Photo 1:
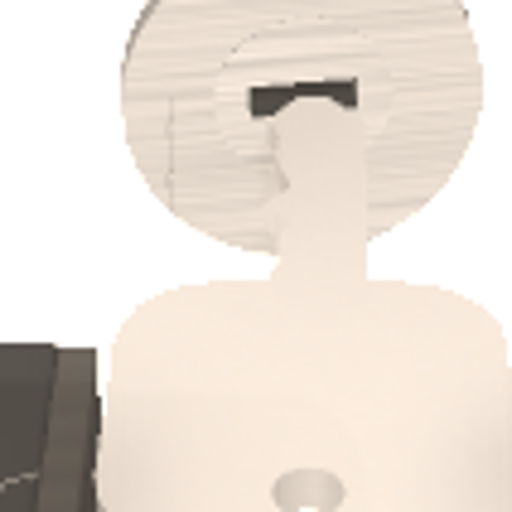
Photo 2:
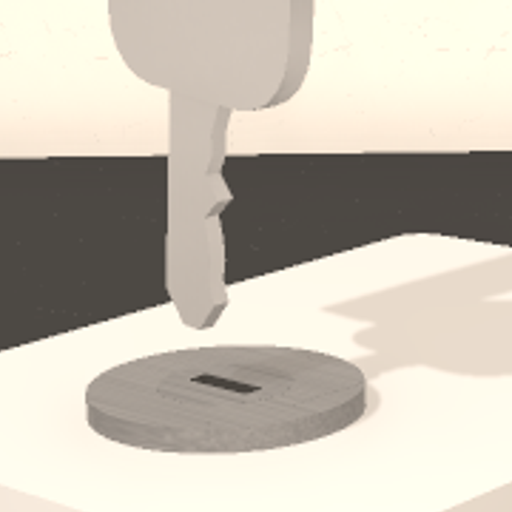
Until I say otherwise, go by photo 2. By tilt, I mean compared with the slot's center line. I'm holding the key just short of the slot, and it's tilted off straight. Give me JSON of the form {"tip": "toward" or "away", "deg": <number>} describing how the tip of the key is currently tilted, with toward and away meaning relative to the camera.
{"tip": "away", "deg": 5}

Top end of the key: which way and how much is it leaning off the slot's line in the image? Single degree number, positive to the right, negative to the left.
4°

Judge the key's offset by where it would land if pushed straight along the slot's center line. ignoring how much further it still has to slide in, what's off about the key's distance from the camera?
it's too close

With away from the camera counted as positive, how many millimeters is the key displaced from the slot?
-2.1 mm

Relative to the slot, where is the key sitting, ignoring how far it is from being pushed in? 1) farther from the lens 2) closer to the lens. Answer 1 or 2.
2

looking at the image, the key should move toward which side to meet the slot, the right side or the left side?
the right side

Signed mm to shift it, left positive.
-2.3 mm
